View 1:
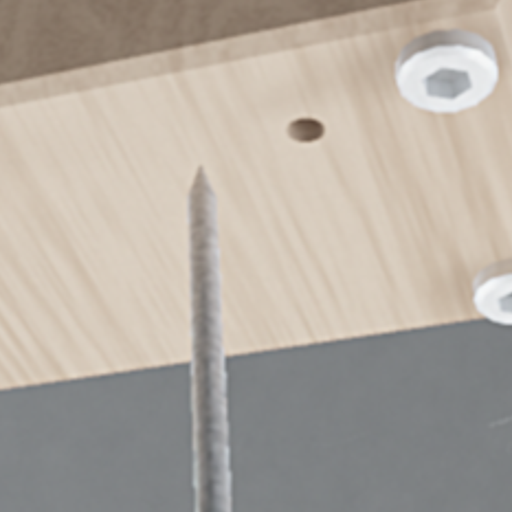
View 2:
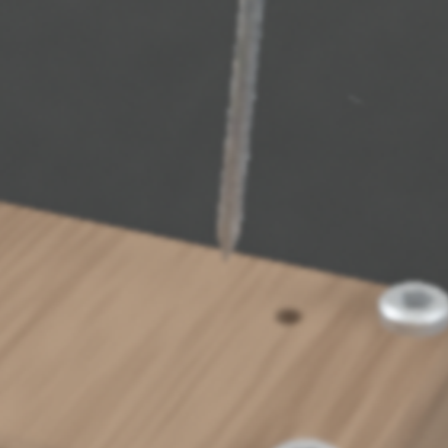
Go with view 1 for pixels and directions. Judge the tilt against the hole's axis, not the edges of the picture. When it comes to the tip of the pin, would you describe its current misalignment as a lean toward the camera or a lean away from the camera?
Away

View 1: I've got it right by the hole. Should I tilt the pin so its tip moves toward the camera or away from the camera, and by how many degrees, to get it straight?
Tip toward the camera, 7°

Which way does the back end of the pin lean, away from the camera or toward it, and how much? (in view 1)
Toward the camera, 7 degrees.

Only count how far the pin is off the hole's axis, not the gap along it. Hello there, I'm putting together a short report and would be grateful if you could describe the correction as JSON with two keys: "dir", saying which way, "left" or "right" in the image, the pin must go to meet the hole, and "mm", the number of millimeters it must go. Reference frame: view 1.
{"dir": "right", "mm": 8}

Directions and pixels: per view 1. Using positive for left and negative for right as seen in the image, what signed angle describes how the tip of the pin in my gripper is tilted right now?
3°

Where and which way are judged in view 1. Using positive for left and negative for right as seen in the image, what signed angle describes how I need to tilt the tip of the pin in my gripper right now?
-3°

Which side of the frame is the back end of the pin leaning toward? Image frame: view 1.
Right
